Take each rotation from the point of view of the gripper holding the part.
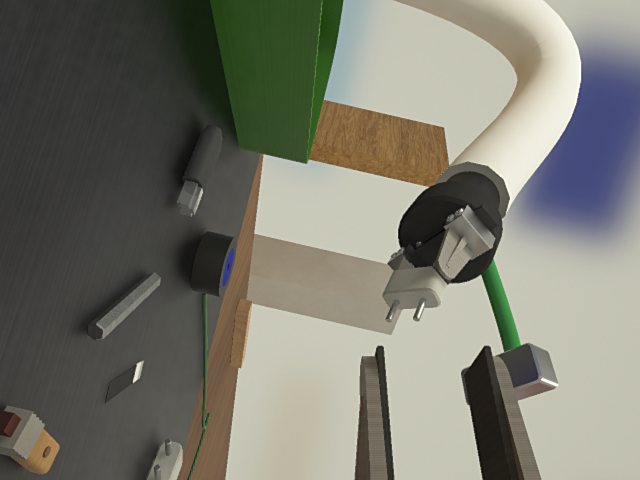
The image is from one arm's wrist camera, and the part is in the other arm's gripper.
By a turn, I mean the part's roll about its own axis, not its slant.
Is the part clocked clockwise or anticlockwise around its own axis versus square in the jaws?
anticlockwise

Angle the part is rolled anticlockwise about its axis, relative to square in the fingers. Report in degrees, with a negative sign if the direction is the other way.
22
